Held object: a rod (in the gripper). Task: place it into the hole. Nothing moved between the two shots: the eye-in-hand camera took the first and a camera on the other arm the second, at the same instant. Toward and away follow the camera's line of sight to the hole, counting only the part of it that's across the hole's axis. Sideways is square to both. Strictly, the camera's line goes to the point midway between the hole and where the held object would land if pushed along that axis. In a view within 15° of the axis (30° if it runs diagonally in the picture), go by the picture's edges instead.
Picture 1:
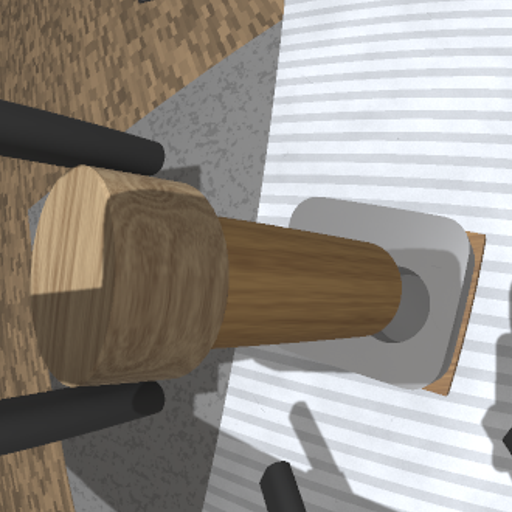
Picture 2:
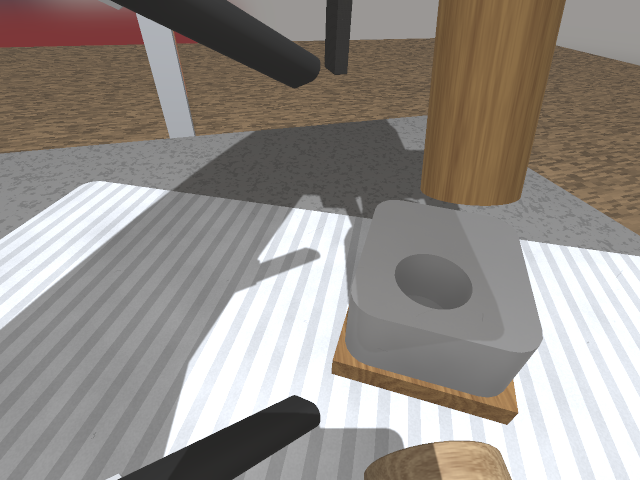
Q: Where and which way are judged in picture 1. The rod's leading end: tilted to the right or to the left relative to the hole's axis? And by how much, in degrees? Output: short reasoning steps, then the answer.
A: Leading end at (360, 289)
50 mm back along its center line: (244, 283)
If it were straight, that would be at (292, 265)
The difference has a component of 52.4 px to the left
At about 3.94 px/mm, that's 52.4 / 3.94 = 13.3 mm
Its rear end leans asin(13.3 / 50) = 15° that way, so its leading end points to the right
Final answer: Right, 15°
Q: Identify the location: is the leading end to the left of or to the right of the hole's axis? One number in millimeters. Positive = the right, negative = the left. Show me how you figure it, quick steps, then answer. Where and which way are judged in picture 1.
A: Leading end at (360, 289), hole at (393, 304)
Gap along the axis ≈ 39.0 mm
Pushed straight in, it lands at (390, 299)
Its miss has a component of 2.3 px to the left
Scale that way ≈ 2.49 px/mm
Offset = 2.3 / 2.49 = 0.9 mm
Final answer: -0.9
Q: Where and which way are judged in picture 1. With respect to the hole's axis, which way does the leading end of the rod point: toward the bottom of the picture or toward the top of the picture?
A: Up
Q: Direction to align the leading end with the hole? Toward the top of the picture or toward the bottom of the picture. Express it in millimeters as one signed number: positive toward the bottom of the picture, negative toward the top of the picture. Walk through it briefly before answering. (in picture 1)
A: Leading end at (360, 289), hole at (393, 304)
Gap along the axis ≈ 39.0 mm
Pushed straight in, it lands at (390, 299)
Its miss has a component of 5.0 px toward the top of the picture
Scale that way ≈ 2.64 px/mm
Offset = 5.0 / 2.64 = 1.9 mm
Final answer: 1.9
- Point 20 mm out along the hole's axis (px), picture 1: (379, 300)
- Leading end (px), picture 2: (468, 191)
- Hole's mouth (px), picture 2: (432, 279)
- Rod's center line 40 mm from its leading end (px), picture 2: (491, 43)
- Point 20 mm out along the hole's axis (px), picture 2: (446, 239)
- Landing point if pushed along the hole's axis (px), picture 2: (437, 277)
